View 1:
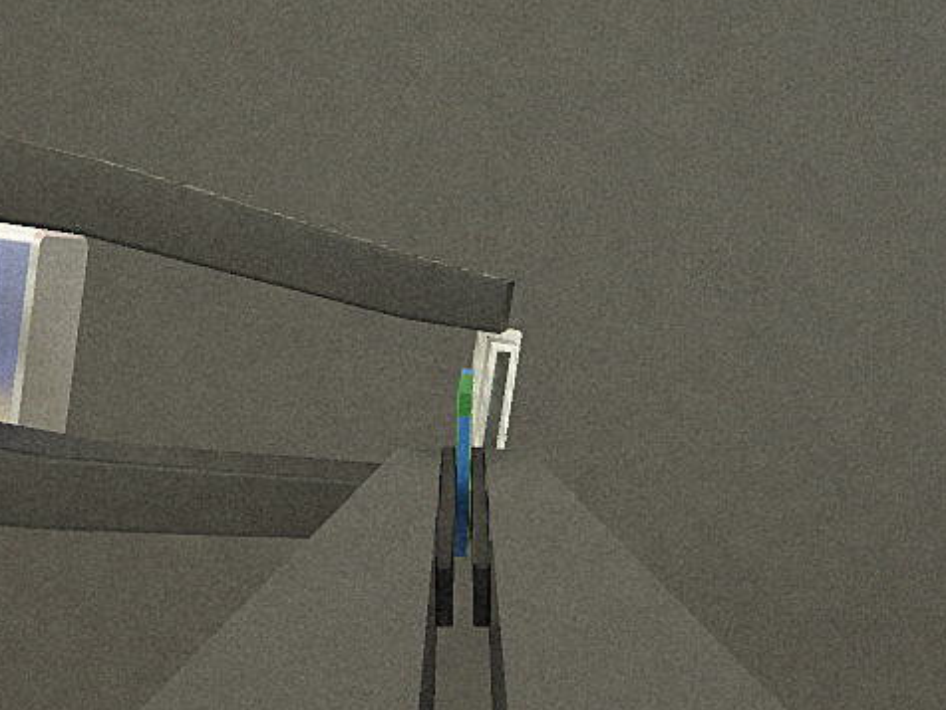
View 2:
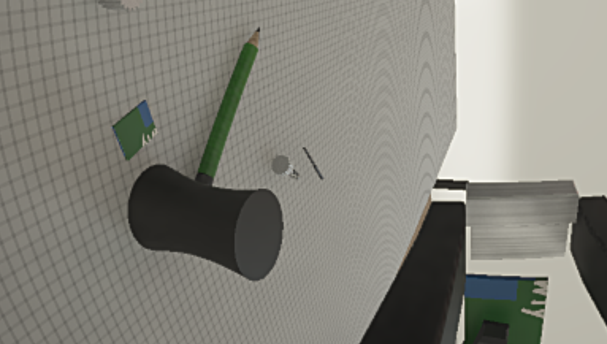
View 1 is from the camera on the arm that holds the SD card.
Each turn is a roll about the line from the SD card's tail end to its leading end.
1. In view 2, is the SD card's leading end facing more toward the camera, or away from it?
Toward
